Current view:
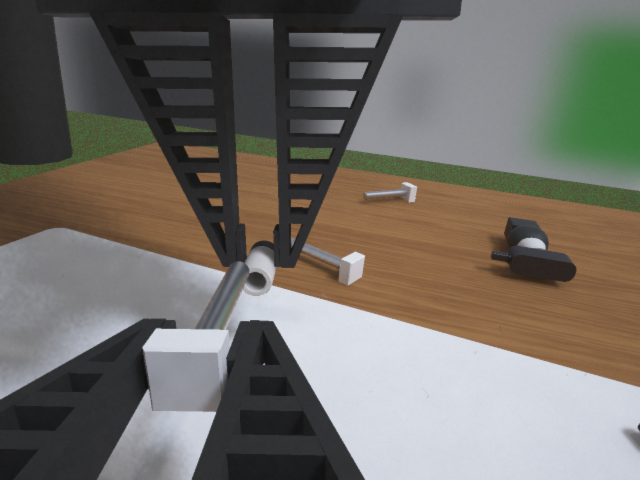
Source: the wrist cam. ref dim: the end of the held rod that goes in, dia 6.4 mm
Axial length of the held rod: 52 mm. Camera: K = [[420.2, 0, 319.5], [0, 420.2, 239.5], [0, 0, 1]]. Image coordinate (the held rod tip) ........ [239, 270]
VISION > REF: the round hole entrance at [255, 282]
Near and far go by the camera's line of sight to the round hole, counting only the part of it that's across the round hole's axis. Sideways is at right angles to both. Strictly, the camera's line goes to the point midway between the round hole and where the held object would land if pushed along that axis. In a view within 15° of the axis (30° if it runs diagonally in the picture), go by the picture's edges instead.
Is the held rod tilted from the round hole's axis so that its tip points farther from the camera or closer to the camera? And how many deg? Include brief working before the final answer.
Tip at [239, 270]
50 mm back along its center line: [187, 377]
If it were straight, that would be at [188, 388]
The difference has a component of 10.1 px closer to the camera
At about 4.14 px/mm, that's 10.1 / 4.14 = 2.4 mm
Its rear end leans asin(2.4 / 50) = 3° that way, so its tip points farther from the camera
Answer: 3 degrees farther
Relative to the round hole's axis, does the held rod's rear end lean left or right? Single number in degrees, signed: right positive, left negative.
-1
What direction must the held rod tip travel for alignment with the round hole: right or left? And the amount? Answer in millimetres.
6.0 mm right
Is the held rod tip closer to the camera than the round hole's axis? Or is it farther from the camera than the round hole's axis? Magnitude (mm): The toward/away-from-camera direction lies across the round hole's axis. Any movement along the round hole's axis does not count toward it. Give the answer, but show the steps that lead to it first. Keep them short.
Tip at [239, 270], round hole at [255, 282]
Gap along the axis ≈ 14.6 mm
Pushed straight in, it lands at [247, 250]
Its miss has a component of 27.0 px closer to the camera
Scale that way ≈ 2.64 px/mm
Offset = 27.0 / 2.64 = 10.2 mm
Answer: 10.2 mm closer
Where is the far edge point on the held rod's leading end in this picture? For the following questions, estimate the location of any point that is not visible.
[236, 277]
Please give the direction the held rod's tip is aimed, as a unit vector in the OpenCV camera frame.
[0.01, -0.33, 0.94]
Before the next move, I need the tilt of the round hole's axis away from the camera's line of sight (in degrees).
30
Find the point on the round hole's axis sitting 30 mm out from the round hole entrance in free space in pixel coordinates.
[238, 333]
